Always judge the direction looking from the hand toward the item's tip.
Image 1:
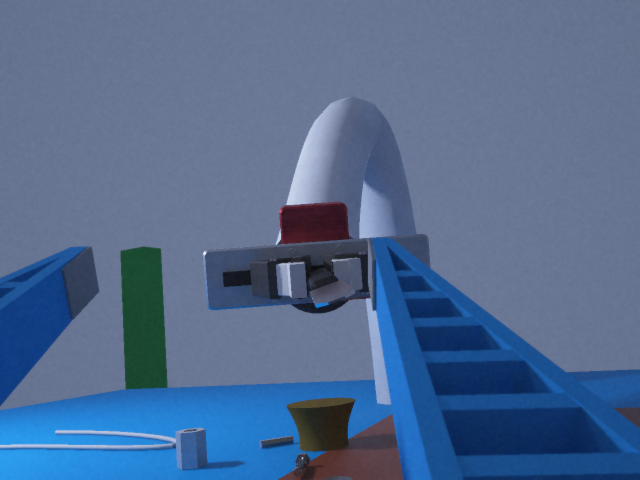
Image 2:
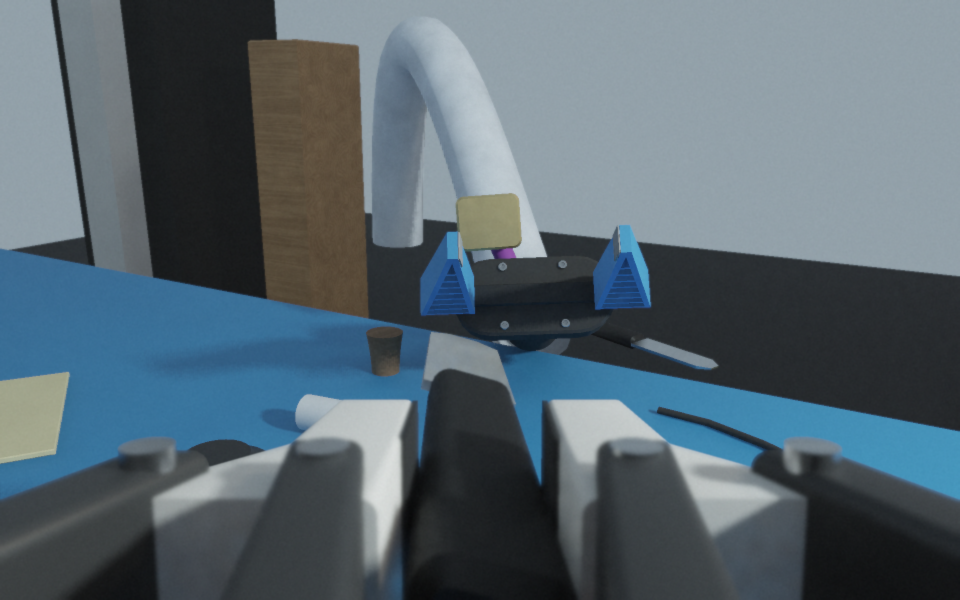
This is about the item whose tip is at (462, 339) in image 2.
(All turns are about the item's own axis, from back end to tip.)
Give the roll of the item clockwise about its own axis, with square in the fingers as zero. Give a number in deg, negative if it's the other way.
16.2
